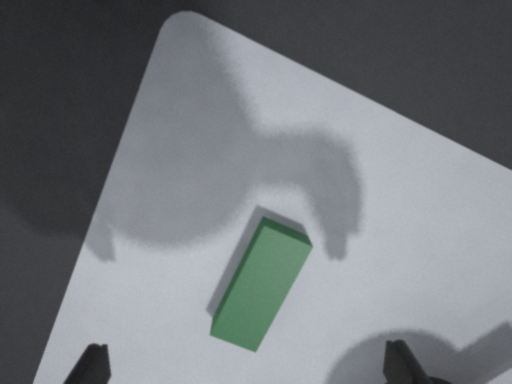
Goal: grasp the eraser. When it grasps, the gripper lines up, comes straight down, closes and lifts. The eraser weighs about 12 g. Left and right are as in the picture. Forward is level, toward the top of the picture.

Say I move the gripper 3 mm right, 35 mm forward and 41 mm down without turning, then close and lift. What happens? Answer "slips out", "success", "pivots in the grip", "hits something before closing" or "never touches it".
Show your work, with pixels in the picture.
Open fingertips: (147, 216) and (361, 215)
Their height above the table: 4 mm
Way in: clear.
The fingers overlap it by 8 mm from their tips.
They meet a corner or a slope.
That's too steep for friction to hold.
Answer: slips out
